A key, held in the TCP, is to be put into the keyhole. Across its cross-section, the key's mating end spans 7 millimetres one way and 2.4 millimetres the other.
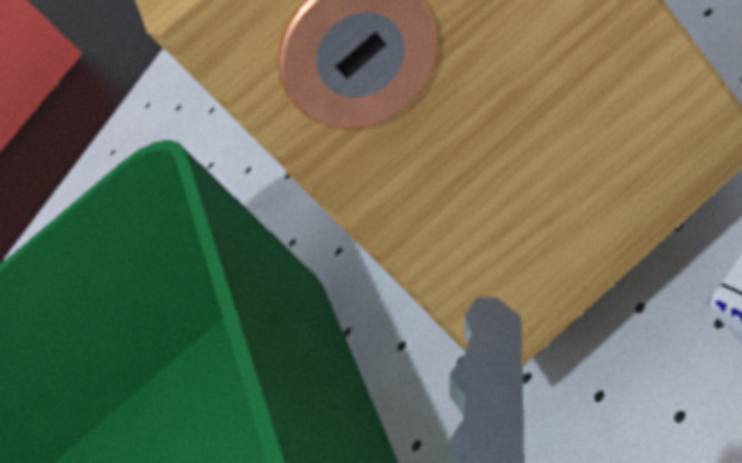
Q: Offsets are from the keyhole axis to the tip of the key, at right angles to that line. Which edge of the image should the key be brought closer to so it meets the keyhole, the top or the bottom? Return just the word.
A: top
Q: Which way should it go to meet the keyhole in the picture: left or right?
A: Right
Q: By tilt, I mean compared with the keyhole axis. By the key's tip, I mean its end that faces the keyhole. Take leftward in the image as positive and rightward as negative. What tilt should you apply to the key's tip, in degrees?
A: 22°
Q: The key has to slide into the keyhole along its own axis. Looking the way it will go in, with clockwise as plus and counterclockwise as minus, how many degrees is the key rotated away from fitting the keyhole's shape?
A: +37°
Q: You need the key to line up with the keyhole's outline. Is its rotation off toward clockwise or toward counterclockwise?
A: It's off toward clockwise.
